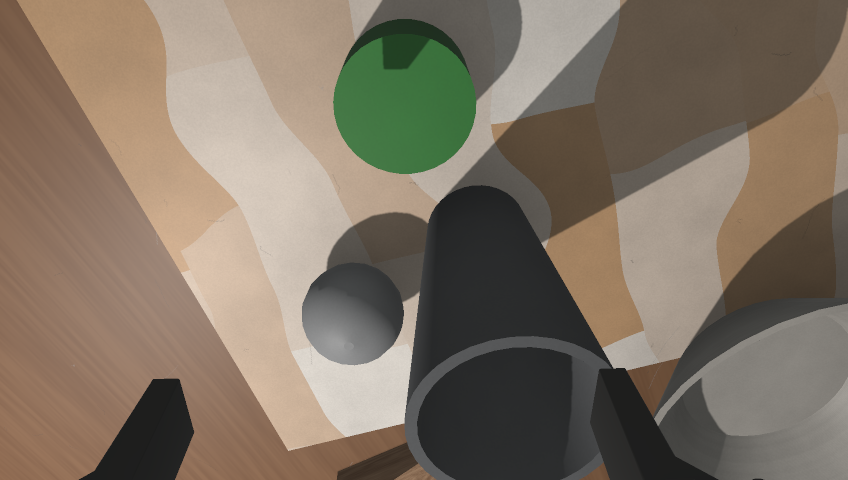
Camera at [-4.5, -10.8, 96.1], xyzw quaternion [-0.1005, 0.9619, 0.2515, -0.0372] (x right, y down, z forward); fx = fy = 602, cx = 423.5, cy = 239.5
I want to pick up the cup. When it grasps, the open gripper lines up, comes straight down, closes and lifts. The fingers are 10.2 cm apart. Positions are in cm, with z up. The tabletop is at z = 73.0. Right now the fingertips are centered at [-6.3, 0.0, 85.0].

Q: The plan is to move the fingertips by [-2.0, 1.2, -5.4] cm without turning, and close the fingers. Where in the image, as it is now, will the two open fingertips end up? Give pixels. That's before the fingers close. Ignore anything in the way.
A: [298, 323] and [595, 316]

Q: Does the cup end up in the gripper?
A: Yes
